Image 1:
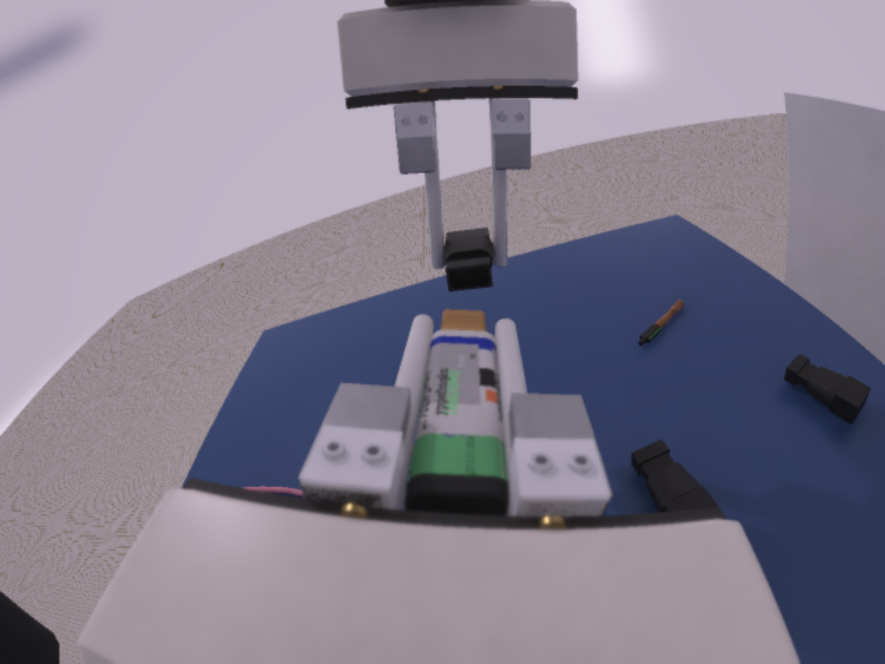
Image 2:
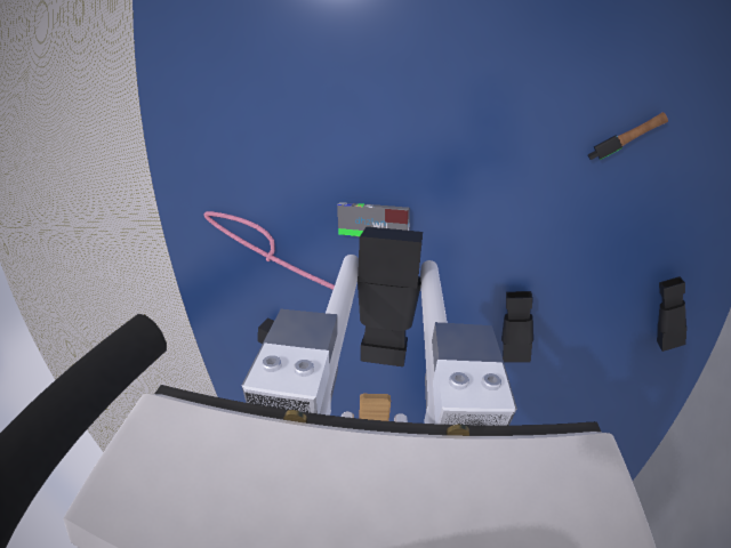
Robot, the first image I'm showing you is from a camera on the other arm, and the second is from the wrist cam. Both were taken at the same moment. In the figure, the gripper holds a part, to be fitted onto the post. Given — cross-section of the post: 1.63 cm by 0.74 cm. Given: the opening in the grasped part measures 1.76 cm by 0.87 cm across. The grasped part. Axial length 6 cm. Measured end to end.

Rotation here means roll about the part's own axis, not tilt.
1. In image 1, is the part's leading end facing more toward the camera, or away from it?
Toward
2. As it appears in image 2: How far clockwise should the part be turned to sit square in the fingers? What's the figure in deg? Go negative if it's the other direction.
-5
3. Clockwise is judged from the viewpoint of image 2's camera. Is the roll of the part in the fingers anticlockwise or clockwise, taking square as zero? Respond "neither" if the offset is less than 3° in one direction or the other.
Clockwise
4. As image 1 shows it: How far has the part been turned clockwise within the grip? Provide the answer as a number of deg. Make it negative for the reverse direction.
-5
